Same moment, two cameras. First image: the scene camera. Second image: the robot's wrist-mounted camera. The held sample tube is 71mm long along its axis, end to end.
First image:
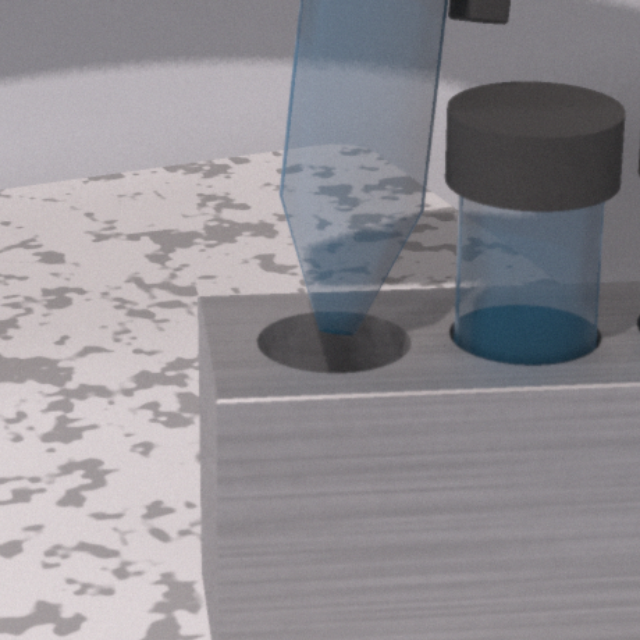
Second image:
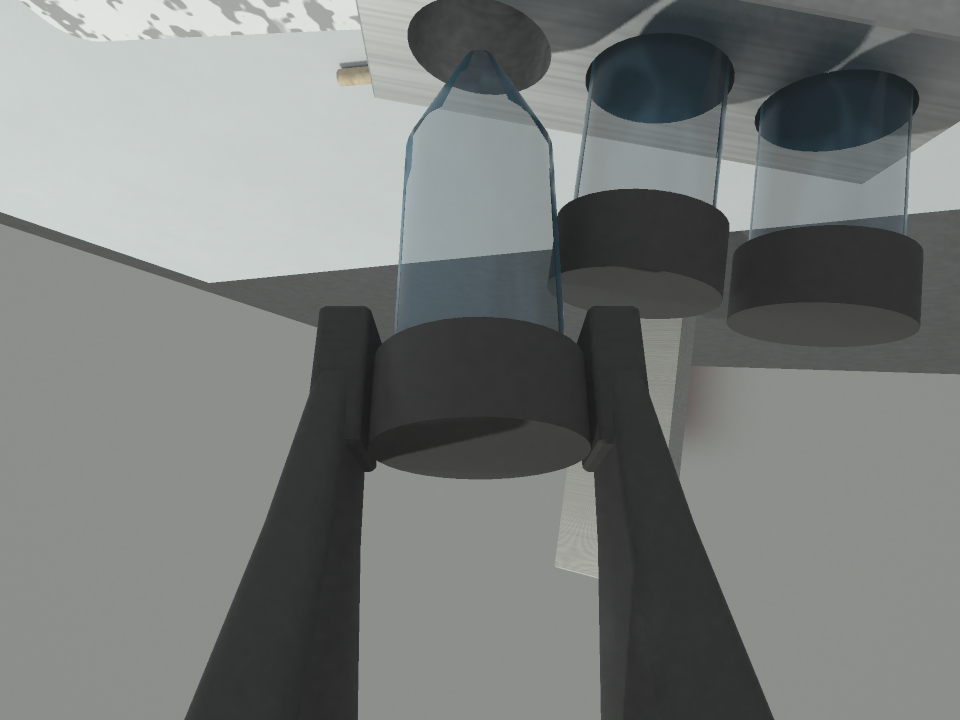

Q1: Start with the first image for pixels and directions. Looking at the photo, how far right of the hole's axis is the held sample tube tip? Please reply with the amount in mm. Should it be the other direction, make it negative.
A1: 0.5

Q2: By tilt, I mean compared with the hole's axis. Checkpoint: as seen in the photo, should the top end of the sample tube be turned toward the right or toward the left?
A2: left

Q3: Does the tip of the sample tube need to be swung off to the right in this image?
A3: Yes.

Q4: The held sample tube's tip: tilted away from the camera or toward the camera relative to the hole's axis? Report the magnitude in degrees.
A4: toward, 17°

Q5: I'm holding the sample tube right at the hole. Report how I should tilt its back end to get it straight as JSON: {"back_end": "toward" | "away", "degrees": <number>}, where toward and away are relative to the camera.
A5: {"back_end": "toward", "degrees": 17}

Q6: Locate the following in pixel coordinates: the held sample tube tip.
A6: (337, 332)

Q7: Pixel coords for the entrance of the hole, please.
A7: (334, 341)

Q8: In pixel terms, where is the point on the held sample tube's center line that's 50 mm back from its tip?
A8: (371, 25)

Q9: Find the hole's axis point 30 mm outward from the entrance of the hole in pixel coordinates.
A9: (336, 169)

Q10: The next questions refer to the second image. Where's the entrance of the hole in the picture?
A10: (479, 50)

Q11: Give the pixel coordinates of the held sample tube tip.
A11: (479, 64)

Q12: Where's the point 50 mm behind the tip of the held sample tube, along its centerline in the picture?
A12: (479, 313)

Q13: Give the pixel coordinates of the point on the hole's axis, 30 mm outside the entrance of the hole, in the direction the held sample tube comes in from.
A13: (451, 211)

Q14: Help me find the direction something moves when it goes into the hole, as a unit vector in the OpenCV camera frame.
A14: [0.15, -0.98, 0.15]

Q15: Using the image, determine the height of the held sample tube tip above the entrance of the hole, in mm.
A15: 2.0 mm

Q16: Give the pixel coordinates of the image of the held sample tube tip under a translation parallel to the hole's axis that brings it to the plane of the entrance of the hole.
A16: (481, 54)

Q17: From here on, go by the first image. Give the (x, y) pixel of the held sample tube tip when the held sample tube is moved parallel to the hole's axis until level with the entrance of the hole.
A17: (336, 343)

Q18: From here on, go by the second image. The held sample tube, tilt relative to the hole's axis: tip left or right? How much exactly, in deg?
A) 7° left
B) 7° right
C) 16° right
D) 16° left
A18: A

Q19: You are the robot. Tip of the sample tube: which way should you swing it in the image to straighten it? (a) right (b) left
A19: a
